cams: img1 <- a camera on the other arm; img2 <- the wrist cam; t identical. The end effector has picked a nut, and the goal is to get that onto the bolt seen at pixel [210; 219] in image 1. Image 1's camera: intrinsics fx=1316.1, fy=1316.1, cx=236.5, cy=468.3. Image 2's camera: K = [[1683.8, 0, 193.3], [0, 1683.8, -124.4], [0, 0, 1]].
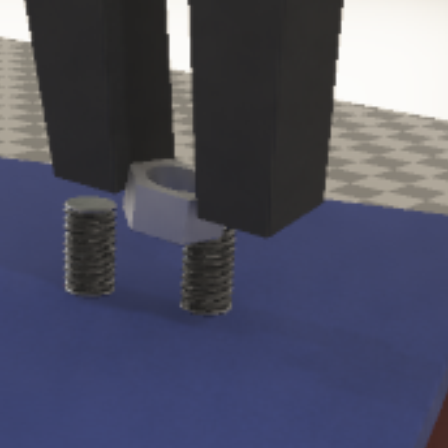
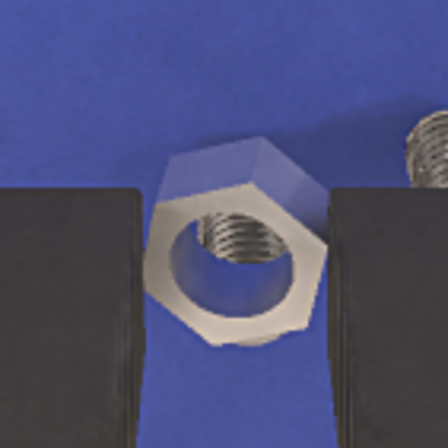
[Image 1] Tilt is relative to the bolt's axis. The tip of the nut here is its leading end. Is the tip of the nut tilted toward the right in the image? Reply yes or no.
no
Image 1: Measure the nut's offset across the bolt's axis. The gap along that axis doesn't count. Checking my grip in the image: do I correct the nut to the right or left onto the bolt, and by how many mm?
Right, 4.1 mm
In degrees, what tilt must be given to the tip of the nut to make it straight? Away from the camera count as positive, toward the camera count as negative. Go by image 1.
-6°
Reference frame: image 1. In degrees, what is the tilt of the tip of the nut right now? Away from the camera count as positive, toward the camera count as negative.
+6°
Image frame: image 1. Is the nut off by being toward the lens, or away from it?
Toward the lens, 6.2 mm.
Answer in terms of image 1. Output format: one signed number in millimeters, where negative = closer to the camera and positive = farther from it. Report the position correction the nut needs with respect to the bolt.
6.2
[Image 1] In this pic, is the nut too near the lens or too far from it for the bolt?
Too near
